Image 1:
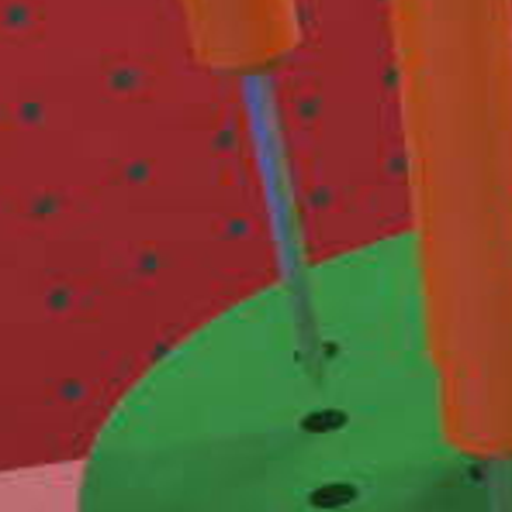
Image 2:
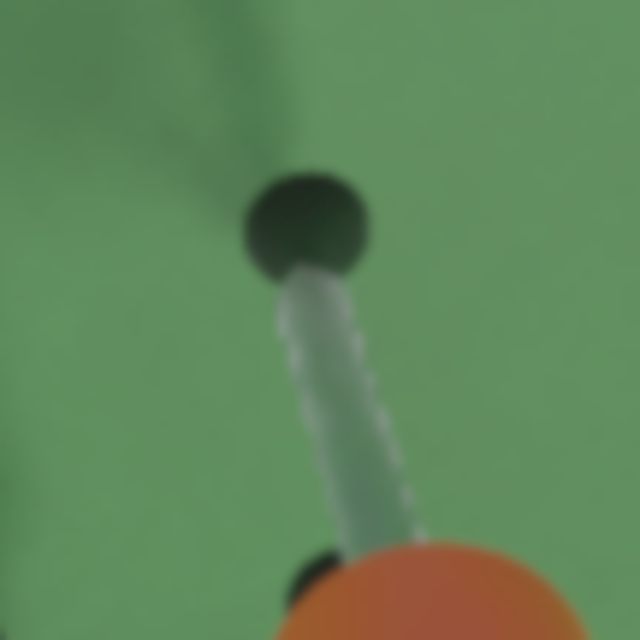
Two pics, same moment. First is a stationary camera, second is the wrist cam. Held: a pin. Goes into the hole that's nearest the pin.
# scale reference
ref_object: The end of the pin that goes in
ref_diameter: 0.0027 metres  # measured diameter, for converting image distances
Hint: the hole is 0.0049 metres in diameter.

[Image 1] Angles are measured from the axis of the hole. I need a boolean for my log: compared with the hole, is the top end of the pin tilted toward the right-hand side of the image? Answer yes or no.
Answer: no
